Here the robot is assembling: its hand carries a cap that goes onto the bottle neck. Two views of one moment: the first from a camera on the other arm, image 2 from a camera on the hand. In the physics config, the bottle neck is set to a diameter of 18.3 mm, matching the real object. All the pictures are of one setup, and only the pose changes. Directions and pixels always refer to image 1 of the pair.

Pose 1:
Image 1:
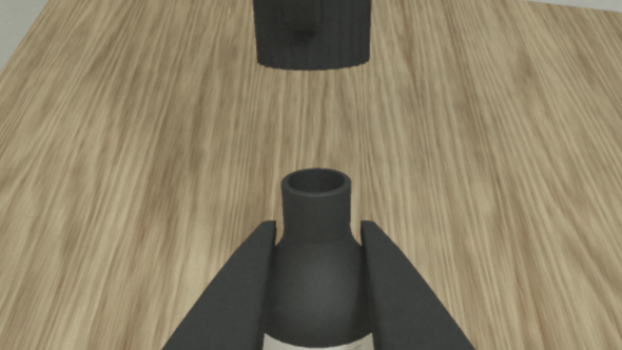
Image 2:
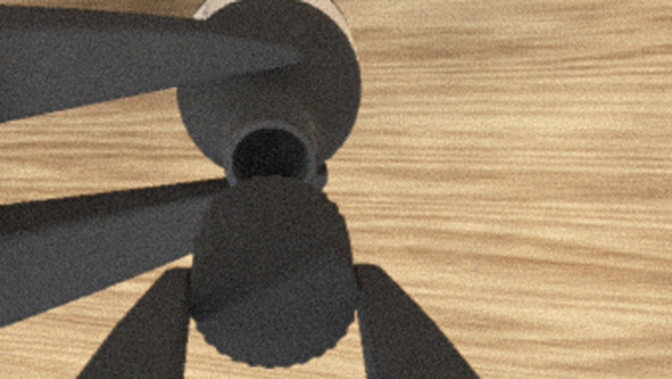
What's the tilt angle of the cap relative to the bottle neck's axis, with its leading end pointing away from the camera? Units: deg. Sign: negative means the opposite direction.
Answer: 0
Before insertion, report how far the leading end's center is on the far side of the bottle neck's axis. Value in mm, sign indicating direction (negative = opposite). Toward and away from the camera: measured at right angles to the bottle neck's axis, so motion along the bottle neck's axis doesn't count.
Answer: 0.0
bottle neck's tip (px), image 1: (316, 180)

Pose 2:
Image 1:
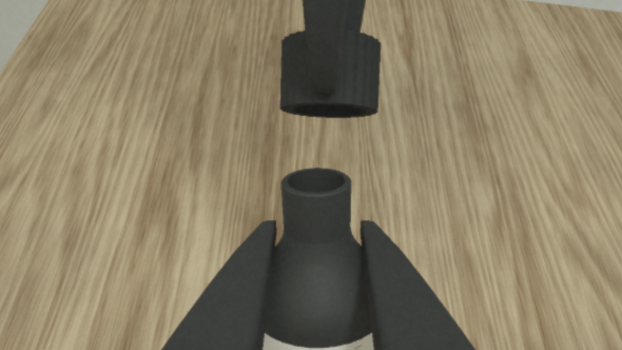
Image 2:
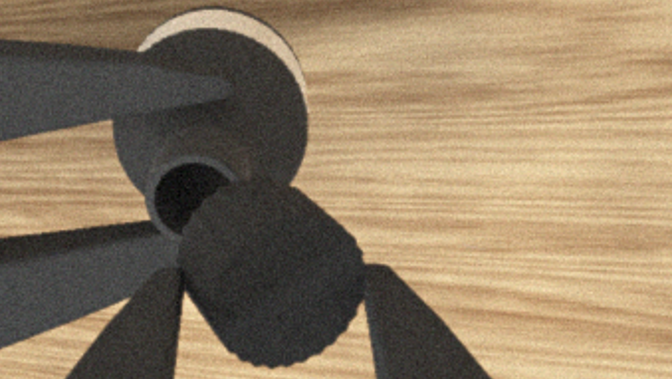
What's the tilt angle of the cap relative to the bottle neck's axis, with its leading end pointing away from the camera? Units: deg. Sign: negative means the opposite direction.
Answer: -24
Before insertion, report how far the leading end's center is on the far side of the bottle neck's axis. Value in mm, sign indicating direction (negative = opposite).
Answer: 9.7
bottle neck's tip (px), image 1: (316, 180)
